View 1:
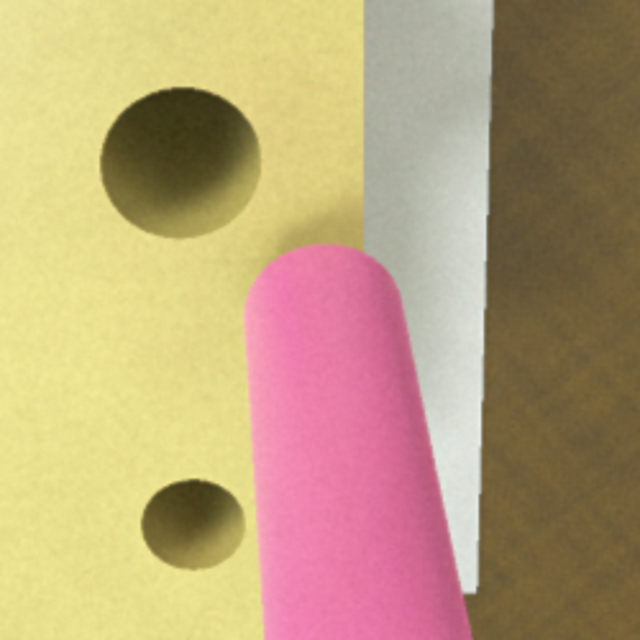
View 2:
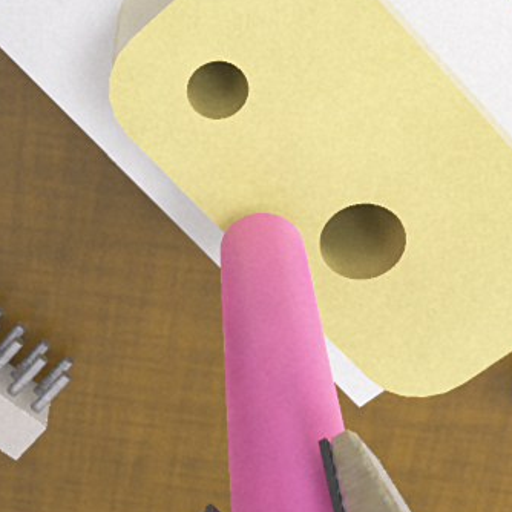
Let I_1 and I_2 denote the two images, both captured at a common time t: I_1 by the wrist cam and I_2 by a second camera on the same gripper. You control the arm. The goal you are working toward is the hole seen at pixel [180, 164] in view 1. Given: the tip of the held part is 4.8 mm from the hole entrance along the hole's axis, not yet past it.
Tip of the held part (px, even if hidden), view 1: (322, 309)
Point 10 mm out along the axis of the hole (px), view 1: (182, 208)
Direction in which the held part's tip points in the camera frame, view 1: [0.11, -0.48, 0.87]
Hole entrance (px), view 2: (362, 242)
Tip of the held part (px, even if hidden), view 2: (261, 249)
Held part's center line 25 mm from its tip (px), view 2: (271, 322)
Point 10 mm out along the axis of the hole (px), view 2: (373, 271)
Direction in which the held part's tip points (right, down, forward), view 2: [0.14, -0.35, 0.93]
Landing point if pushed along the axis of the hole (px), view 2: (259, 235)
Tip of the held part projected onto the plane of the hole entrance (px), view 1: (317, 286)
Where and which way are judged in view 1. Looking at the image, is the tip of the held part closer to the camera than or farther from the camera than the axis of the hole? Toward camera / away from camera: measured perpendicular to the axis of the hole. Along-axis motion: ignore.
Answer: Farther
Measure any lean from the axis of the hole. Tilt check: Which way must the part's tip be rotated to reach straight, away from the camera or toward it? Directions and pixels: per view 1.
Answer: The tip must be rotated 3° away from the camera.
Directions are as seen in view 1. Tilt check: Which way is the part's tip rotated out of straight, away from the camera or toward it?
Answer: The tip is rotated 3° toward the camera.
